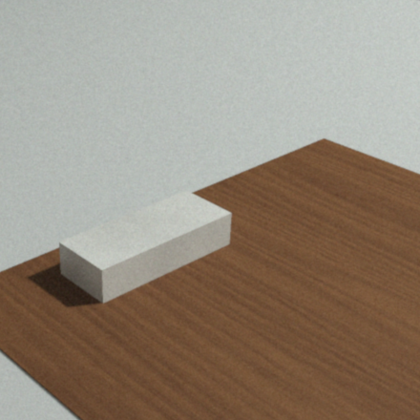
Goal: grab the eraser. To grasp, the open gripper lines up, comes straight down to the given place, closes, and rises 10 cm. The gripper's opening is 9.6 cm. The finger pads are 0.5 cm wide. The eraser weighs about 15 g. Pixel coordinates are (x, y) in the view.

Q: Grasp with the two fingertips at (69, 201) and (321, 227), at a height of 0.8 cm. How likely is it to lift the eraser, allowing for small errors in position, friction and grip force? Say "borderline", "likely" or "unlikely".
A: borderline
